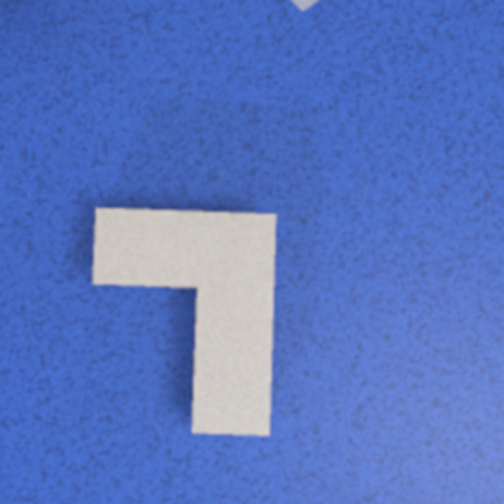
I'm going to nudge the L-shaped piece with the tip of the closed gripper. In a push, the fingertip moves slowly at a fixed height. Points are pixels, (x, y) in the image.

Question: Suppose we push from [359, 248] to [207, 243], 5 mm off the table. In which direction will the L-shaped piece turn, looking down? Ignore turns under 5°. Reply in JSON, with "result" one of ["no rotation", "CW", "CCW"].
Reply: {"result": "CCW"}
